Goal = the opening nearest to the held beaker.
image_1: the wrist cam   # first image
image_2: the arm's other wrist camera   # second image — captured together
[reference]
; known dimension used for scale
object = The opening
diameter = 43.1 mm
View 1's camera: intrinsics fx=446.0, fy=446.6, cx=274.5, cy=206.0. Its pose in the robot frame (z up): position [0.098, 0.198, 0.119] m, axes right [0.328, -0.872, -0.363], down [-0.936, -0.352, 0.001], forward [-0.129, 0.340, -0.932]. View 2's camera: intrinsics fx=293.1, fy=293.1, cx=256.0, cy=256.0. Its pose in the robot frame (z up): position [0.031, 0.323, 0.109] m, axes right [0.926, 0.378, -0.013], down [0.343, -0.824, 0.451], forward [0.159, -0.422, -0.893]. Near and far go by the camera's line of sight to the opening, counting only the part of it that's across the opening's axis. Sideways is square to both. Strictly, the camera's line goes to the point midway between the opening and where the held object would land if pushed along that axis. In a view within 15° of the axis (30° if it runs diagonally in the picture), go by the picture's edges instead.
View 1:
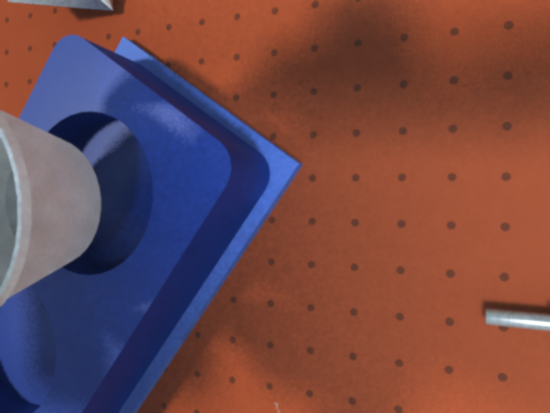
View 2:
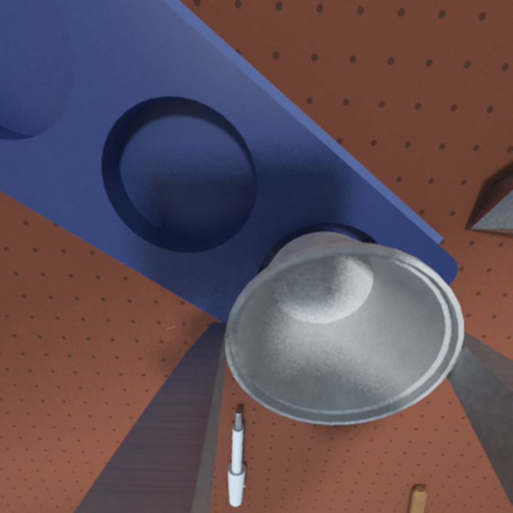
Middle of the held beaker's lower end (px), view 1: (51, 201)
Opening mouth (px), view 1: (85, 193)
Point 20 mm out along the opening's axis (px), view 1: (16, 190)
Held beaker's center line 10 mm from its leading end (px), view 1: (15, 203)
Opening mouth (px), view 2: (322, 284)
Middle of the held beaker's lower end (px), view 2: (320, 281)
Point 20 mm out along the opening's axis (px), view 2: (336, 324)
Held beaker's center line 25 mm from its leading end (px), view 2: (336, 339)
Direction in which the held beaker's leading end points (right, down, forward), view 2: [0.05, -0.45, 0.89]
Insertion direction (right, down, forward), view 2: [0.01, -0.45, 0.89]
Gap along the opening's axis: 6.2 mm
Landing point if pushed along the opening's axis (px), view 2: (316, 271)
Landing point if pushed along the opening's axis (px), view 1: (70, 202)

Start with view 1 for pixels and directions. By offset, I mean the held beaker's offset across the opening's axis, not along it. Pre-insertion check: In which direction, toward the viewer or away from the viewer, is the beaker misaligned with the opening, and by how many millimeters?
Away from the viewer, 5.0 mm

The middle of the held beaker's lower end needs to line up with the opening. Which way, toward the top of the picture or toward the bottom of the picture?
Up

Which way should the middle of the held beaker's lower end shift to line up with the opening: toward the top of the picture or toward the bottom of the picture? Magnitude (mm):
Up, 2.4 mm

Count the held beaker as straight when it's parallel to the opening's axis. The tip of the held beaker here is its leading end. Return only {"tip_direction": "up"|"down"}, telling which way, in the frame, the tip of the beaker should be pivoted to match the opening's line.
{"tip_direction": "down"}

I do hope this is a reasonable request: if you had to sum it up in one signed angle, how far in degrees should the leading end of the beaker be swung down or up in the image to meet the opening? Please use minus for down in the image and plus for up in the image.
-2.3°

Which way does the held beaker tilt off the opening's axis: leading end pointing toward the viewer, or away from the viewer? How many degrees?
Away, 0.1 degrees

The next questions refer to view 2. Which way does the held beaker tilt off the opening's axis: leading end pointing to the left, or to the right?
Right

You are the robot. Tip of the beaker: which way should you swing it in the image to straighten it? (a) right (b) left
b
